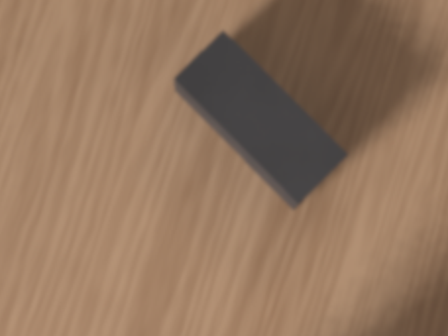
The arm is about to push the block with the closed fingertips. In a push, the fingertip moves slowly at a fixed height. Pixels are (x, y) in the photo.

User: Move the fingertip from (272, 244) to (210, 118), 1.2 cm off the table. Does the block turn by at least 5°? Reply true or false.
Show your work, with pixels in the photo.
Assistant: In the photo, it goes mostly up.
The center of mass is at (258, 121).
The push's line passes left of the center of mass.
Pushing up, left of the center of mass, turns it clockwise.
Answer: true
